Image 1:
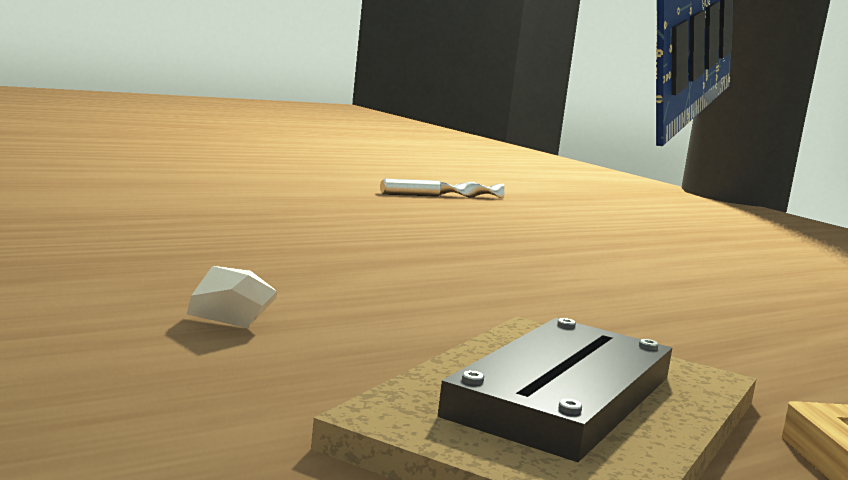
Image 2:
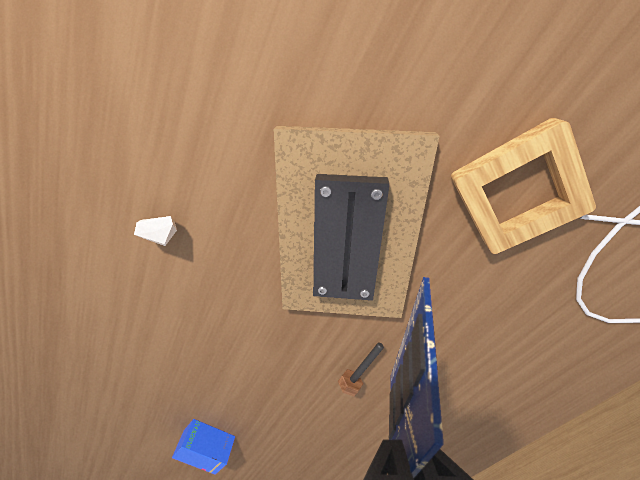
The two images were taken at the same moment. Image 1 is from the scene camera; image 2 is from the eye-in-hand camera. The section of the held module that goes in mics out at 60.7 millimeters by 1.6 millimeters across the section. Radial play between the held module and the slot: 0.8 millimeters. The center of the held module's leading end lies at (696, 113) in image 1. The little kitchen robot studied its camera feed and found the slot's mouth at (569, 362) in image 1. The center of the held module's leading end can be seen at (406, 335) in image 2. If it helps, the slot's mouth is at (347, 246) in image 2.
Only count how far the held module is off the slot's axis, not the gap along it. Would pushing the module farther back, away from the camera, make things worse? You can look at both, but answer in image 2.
No

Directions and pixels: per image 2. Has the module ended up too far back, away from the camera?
No

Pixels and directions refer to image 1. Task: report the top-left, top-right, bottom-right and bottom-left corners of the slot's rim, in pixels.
(515, 393), (602, 335), (613, 337), (527, 397)

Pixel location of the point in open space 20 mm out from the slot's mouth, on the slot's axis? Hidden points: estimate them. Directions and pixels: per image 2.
(347, 268)

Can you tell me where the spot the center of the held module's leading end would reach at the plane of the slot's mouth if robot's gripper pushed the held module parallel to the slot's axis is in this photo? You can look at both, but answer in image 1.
(651, 375)

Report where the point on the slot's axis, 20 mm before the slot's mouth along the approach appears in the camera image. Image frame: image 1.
(580, 289)

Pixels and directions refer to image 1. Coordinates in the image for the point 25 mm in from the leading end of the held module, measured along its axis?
(698, 8)

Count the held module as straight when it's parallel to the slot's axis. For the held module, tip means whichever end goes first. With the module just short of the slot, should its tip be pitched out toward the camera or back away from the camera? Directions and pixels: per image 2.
Back away from the camera

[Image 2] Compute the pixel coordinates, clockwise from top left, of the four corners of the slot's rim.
(348, 191), (355, 192), (346, 291), (341, 291)

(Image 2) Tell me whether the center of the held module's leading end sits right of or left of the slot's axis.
Right

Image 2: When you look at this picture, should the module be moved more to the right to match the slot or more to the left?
left

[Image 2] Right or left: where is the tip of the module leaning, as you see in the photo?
right

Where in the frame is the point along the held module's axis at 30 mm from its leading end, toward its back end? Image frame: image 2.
(407, 434)

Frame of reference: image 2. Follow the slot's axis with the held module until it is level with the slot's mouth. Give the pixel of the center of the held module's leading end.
(386, 236)

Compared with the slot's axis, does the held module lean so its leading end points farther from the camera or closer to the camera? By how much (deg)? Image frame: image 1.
Farther, 10°
